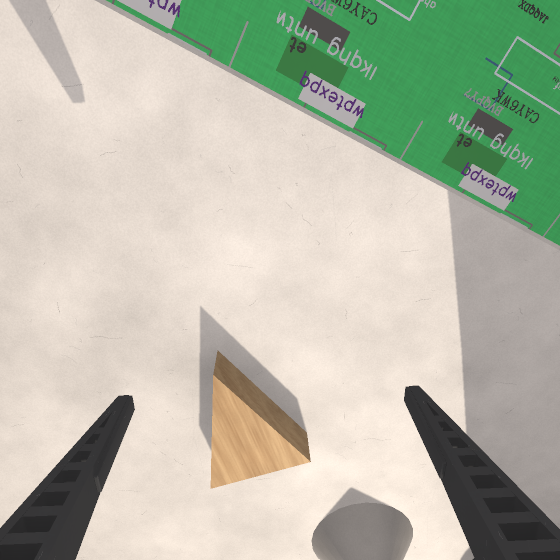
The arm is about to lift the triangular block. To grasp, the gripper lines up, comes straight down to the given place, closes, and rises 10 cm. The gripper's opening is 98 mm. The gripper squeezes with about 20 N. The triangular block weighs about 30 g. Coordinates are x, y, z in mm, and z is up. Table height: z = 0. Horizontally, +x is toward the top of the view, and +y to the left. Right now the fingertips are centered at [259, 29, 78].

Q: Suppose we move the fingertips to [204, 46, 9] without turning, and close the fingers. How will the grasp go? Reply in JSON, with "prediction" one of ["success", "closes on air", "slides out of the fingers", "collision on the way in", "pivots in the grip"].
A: {"prediction": "success"}

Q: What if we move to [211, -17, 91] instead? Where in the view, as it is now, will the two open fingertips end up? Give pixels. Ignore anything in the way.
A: [263, 523] and [518, 512]

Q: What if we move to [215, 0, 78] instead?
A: [222, 488] and [463, 478]

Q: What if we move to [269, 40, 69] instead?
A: [107, 363] and [372, 354]

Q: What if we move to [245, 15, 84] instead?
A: [174, 442] and [444, 432]

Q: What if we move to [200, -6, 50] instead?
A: [240, 461] and [444, 453]

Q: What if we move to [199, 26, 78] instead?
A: [161, 517] and [396, 508]

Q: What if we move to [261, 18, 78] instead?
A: [163, 395] and [434, 386]
